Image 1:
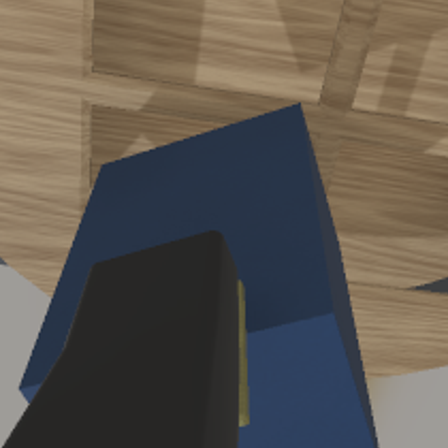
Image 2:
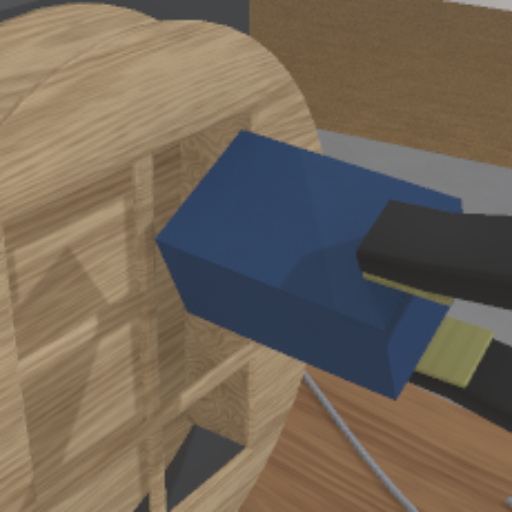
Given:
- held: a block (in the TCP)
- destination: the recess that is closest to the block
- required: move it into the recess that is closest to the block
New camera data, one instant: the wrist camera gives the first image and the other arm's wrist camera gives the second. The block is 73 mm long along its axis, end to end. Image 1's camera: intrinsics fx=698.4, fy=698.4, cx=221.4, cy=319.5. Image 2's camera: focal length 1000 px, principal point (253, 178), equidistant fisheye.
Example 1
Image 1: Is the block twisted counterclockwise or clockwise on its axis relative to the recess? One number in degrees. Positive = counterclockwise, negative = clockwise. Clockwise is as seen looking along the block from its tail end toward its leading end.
+27

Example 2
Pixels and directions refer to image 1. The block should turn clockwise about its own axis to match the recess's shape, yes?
Yes

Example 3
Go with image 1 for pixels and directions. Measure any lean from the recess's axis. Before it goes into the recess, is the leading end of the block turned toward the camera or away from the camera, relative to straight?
away

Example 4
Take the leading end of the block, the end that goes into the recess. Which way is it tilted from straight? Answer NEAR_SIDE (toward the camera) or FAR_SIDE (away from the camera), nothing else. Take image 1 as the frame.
FAR_SIDE

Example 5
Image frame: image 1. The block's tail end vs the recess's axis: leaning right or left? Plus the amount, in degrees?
Left, 1°

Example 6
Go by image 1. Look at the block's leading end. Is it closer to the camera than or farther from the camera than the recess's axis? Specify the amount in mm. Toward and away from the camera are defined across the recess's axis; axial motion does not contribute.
Closer, 4 mm

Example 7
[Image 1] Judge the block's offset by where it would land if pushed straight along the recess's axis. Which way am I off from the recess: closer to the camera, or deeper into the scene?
Closer to the camera.
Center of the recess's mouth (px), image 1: (191, 199)
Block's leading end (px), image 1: (224, 205)
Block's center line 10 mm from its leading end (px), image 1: (223, 227)
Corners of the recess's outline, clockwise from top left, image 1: (90, 106), (311, 138), (276, 276), (87, 252)
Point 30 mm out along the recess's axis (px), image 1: (184, 275)
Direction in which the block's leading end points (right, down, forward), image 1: [0.03, -0.62, 0.79]
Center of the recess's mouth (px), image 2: (208, 193)
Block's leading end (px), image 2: (213, 221)
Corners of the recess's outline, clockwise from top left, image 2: (154, 157), (255, 111), (253, 225), (158, 281)
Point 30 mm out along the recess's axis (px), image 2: (288, 217)
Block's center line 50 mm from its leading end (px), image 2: (357, 275)
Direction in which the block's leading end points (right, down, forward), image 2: [-0.83, -0.28, 0.49]
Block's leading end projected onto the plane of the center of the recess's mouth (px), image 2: (193, 215)
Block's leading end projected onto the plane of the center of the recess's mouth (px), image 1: (225, 187)

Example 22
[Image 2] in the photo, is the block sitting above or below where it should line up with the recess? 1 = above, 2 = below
2
